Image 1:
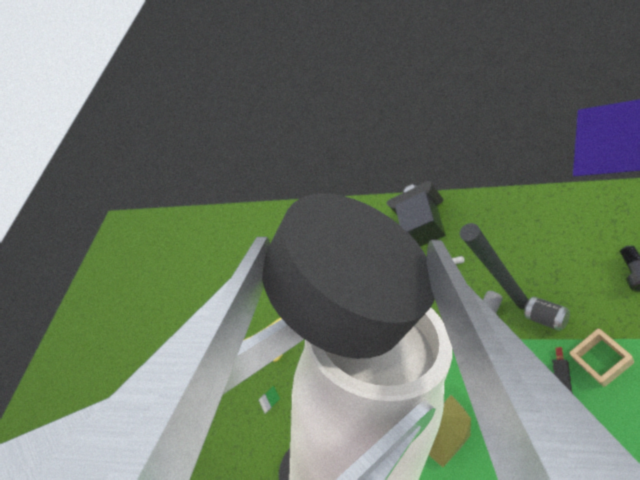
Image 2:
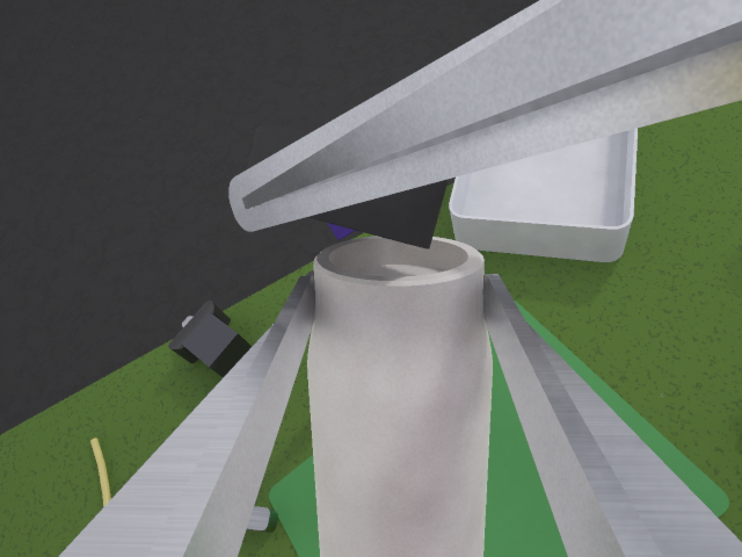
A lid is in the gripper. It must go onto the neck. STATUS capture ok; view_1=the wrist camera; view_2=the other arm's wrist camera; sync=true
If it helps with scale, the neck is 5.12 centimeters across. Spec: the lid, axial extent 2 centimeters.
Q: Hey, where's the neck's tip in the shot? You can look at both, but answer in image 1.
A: [378, 333]
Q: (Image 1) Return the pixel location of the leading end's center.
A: [336, 288]
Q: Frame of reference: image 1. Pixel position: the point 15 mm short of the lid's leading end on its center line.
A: [355, 260]
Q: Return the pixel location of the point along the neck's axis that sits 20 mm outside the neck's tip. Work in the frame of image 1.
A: [386, 292]
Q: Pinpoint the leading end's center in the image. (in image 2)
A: [335, 224]
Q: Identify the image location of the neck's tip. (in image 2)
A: [398, 254]
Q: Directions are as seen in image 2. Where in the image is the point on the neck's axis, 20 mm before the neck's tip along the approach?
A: [397, 188]
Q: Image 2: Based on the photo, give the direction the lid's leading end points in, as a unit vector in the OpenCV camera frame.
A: [-0.26, 0.96, 0.07]
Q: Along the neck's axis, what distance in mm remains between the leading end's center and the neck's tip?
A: 10.7 mm
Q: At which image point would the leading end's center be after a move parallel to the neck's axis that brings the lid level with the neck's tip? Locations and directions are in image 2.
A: [337, 259]
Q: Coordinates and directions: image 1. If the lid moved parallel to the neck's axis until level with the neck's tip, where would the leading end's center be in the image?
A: [334, 309]
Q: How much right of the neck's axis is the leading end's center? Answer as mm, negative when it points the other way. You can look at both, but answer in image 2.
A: -18.2
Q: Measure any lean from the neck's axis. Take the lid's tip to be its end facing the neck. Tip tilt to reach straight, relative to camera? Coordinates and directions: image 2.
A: 13.4° away from the camera.
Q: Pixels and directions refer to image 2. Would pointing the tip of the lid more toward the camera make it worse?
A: Yes
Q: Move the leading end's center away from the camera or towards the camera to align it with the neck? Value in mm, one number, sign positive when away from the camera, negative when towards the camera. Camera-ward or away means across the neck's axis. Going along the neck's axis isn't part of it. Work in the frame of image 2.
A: 3.8
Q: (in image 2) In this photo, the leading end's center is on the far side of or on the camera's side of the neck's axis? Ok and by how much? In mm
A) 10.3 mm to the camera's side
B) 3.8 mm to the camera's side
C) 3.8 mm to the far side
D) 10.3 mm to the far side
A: B
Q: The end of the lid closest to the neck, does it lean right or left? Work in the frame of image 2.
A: It leans left.
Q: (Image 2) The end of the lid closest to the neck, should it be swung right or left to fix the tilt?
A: It should be swung right.
